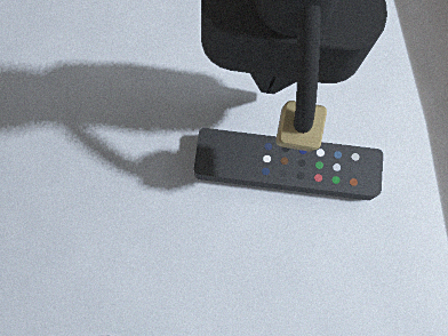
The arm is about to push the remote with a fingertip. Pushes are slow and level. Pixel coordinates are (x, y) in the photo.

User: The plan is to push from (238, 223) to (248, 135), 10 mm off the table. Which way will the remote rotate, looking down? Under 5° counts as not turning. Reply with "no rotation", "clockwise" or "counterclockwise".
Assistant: clockwise

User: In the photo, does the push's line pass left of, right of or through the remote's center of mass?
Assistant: Left of it

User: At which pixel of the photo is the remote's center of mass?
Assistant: (287, 164)

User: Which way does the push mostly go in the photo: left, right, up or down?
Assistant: up
